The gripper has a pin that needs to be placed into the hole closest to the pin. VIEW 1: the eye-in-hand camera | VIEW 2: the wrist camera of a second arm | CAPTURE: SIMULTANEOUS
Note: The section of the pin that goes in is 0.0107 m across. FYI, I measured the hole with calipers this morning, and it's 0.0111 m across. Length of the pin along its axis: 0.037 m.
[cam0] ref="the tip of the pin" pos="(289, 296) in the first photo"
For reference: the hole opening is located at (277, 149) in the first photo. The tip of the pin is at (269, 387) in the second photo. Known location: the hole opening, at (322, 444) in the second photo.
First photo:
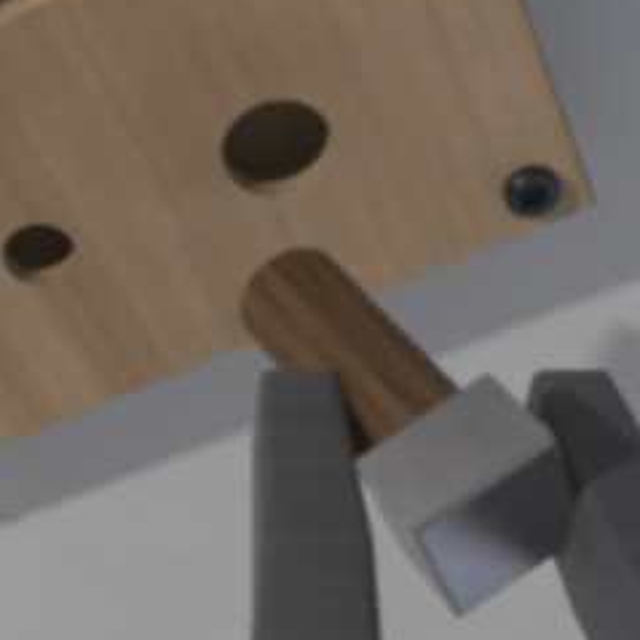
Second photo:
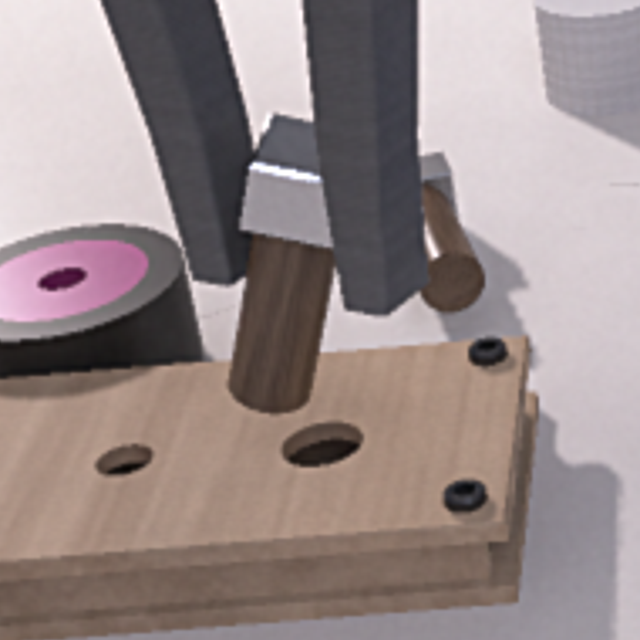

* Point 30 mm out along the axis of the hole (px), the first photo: (319, 334)
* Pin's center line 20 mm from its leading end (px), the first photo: (397, 413)
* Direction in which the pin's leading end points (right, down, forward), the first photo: [-0.34, -0.55, 0.76]
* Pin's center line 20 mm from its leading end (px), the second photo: (292, 260)
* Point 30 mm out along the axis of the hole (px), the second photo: (283, 245)
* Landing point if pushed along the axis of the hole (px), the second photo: (288, 476)
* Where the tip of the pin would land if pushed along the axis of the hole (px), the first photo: (273, 217)
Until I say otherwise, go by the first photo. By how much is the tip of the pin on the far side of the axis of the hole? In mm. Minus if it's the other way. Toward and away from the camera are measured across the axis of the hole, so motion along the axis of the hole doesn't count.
7.9
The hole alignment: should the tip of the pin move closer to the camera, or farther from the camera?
Closer
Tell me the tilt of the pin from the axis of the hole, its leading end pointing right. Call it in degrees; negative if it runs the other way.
-20
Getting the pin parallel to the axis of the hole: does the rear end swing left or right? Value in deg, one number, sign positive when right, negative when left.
-20
